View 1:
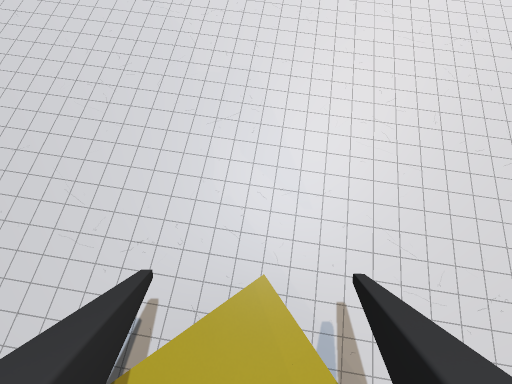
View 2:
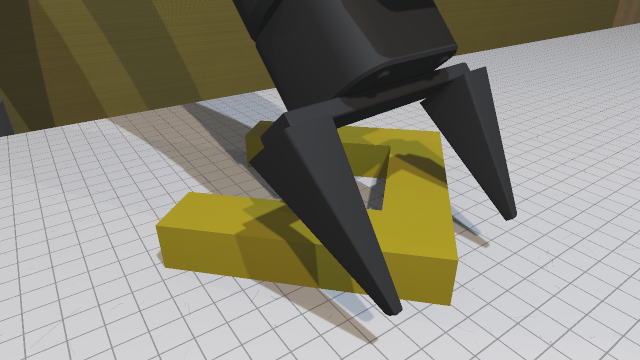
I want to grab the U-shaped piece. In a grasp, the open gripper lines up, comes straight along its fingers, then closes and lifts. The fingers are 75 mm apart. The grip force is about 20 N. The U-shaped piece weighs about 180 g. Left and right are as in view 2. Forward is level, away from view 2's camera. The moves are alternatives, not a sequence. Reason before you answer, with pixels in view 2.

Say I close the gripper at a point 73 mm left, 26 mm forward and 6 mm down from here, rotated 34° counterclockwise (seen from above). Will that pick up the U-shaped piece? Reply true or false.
Open fingertips: (235, 290) and (295, 190)
Their height above the table: 15 mm
Way in: clear.
The fingers overlap it by 11 mm from their tips.
Width at the pads: 29 mm
Once gripped, the pads press on it head-on.
Weight: about 180 g
Center of mass: (347, 188)
The pads can hold that.
Answer: true

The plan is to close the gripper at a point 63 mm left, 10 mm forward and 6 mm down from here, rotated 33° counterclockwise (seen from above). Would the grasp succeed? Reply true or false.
Open fingertips: (257, 328) and (317, 208)
Their height above the table: 14 mm
Way in: clear.
The fingers overlap it by 12 mm from their tips.
Width at the pads: 29 mm
Once gripped, the pads press on it about 5° from head-on.
Weight: about 180 g
Center of mass: (347, 188)
The pads can hold that.
Answer: true

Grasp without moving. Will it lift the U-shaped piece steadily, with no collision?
Open fingertips: (399, 310) and (509, 220)
Their height above the table: 20 mm
Way in: clear.
The fingers overlap it by 3 mm from their tips.
They meet a corner or a slope.
That's too steep for friction to hold.
Answer: No.

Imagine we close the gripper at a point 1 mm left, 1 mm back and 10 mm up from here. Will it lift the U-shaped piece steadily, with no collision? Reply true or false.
Open fingertips: (400, 287) and (514, 200)
Their height above the table: 30 mm
Way in: clear.
Between the pads: nothing. They close 11 mm to the side of it.
Answer: false

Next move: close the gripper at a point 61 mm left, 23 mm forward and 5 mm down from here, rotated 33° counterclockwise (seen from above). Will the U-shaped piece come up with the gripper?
Open fingertips: (267, 295) and (320, 192)
Their height above the table: 15 mm
Way in: clear.
The fingers overlap it by 10 mm from their tips.
Width at the pads: 29 mm
Once gripped, the pads press on it head-on.
Weight: about 180 g
Center of mass: (347, 188)
The pads can hold that.
Answer: Yes

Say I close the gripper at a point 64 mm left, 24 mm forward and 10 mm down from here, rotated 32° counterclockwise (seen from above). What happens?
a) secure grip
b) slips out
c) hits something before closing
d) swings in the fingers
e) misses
Open fingertips: (260, 304) and (316, 200)
Their height above the table: 10 mm
Way in: clear.
The fingers overlap it by 17 mm from their tips.
Width at the pads: 29 mm
Once gripped, the pads press on it head-on.
Weight: about 180 g
Center of mass: (347, 188)
The pads can hold that.
Answer: a
